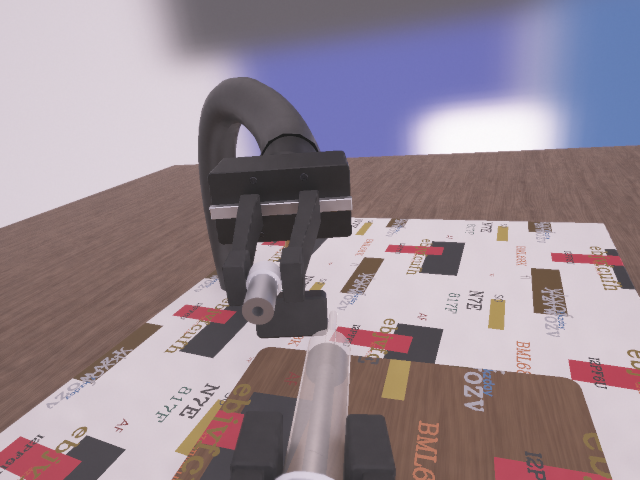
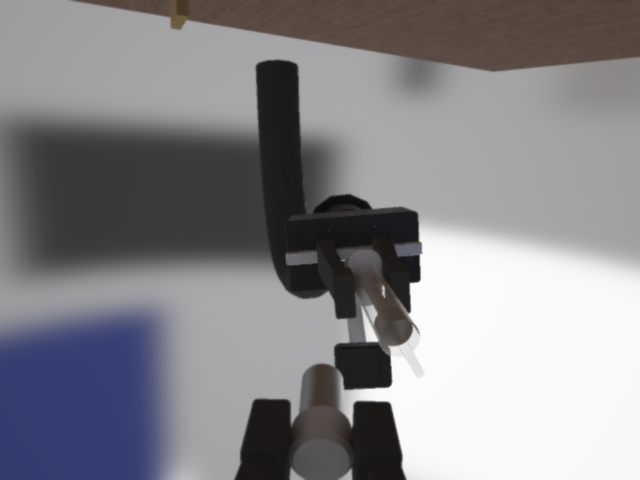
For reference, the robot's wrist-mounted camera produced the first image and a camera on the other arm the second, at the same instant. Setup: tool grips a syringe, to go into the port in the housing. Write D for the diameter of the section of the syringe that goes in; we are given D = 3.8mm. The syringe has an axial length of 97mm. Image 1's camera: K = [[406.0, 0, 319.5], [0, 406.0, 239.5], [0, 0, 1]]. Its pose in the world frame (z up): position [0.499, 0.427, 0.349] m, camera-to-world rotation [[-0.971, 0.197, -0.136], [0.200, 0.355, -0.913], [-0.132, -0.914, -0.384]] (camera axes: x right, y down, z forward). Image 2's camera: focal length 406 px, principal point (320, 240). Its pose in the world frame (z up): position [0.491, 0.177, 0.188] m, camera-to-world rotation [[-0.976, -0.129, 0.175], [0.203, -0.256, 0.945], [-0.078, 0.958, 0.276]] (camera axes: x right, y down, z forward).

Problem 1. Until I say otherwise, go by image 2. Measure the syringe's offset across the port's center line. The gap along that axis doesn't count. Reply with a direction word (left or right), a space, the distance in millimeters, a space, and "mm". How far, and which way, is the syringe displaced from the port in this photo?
right 29.9 mm
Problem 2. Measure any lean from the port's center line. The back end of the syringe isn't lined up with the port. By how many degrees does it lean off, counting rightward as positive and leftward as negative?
-6.5°
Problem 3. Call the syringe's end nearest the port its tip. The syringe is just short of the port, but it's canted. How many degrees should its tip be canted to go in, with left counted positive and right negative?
+6.5°
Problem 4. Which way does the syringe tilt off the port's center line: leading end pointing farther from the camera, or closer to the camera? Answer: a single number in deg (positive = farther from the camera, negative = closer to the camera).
0.0
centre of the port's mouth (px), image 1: (257, 311)
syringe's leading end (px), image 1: (333, 313)
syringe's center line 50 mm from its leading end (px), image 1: (321, 410)
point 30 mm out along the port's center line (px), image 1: (246, 362)
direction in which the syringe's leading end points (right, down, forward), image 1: [0.10, -0.39, 0.92]
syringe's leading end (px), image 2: (419, 373)
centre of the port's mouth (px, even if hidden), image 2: (322, 381)
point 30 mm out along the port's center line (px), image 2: (323, 332)
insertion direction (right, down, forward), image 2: [-0.01, 0.29, -0.96]
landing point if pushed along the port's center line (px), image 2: (420, 374)
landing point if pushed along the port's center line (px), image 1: (333, 313)
